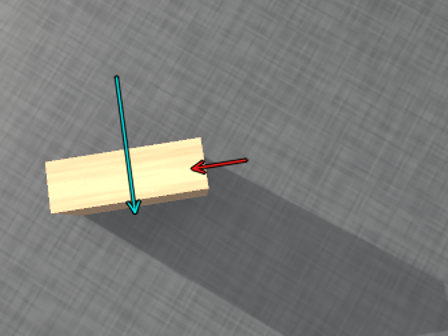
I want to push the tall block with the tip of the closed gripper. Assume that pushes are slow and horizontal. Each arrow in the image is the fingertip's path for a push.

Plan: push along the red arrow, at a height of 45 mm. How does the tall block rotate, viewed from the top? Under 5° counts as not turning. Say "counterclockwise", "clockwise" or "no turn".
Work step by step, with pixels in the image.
The push goes from [245, 160] to [193, 168].
In the image, it goes mostly left.
The center of mass is at [134, 180].
The push's line passes through the center of mass.
Pushing left, through the center of mass, slides it with almost no turn.
Answer: no turn
